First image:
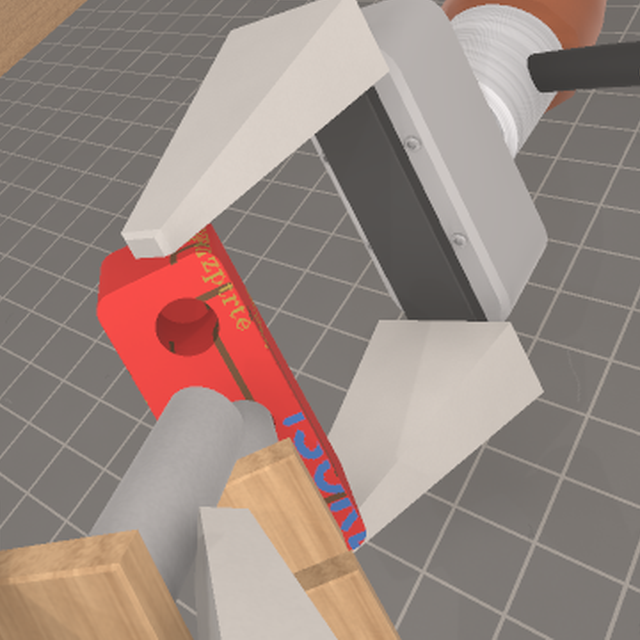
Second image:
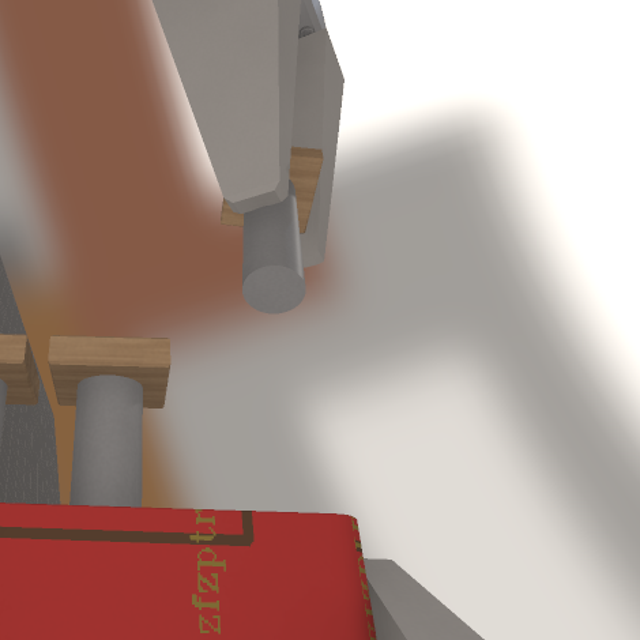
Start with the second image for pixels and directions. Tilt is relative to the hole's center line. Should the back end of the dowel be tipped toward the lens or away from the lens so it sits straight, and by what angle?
Toward the lens, 22°

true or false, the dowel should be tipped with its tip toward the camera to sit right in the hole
false

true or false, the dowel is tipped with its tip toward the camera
true

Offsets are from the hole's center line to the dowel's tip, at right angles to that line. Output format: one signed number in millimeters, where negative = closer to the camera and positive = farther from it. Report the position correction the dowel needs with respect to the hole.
2

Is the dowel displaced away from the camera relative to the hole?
No

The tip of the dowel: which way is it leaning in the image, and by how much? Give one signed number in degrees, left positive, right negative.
3°

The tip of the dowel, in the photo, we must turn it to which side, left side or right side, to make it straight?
right

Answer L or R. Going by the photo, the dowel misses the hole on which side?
R
